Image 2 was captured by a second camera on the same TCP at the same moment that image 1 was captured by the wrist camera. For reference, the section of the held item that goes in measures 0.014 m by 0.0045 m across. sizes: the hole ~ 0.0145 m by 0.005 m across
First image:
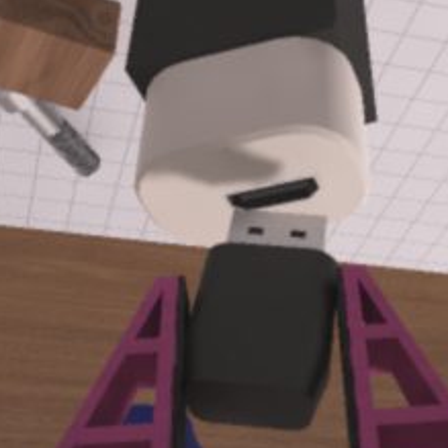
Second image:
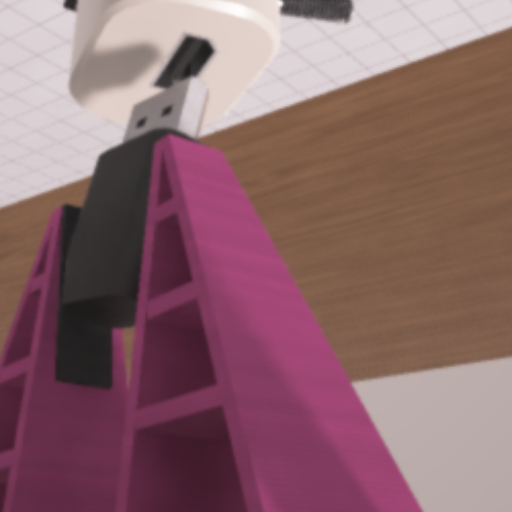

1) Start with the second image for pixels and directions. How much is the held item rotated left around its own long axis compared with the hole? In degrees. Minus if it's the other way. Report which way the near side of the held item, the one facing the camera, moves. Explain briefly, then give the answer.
Across its leading end, its midline runs from (161, 89) to (188, 105)
Matched to the hole, that would run from (159, 91) to (190, 103)
So it's rolled about 17° right
Answer: -17

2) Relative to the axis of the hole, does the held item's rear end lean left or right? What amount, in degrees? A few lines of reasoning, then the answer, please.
Leading end at (175, 97)
30 mm back along its center line: (115, 310)
If it were straight, that would be at (166, 318)
The difference has a component of 52.1 px left
At about 8.43 px/mm, that's 52.1 / 8.43 = 6.2 mm
Its rear end leans asin(6.2 / 30) = 12° that way, so its leading end points right
Answer: 12° left

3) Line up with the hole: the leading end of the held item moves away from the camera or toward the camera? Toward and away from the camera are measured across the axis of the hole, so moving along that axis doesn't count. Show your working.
The second image: leading end at (175, 97), hole at (185, 65)
The first image: leading end at (281, 222), hole at (274, 195)
Let g be the gap along the axis, d the offset away from the second image's camera, and s the offset to the right in the second image
s ≈ -1.3 mm
In the second image it looks 4.4 mm out along the axis: 0.85 g + 0.53 d = 4.4
In the first image it looks 1.0 mm across the axis (right is positive): -0.8 d + 0.6 s = 1.0
Solving: g = 6.6 mm, d = -2.2 mm
Answer: away

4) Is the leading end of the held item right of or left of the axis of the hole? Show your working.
Leading end at (175, 97), hole at (185, 65)
Gap along the axis ≈ 6.6 mm
Pushed straight in, it lands at (176, 56)
Its miss has a component of 9.3 px left
Scale that way ≈ 7.14 px/mm
Offset = 9.3 / 7.14 = 1.3 mm
Answer: left
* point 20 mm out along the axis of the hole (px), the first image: (274, 313)
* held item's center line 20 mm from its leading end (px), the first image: (261, 334)
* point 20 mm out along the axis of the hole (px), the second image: (181, 195)
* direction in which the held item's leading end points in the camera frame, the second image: [0.26, -0.83, 0.50]
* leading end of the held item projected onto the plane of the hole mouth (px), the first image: (280, 185)

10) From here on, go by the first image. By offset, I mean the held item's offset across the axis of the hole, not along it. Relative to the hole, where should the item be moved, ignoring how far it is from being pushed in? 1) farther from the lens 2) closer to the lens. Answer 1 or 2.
1
